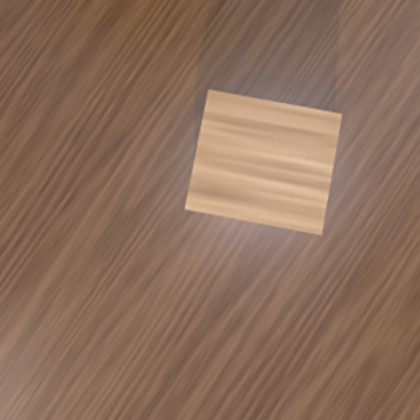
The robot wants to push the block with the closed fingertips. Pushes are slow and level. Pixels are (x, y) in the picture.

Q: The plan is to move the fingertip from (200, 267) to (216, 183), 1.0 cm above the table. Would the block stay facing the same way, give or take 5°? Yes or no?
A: No

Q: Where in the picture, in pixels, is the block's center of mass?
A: (264, 161)
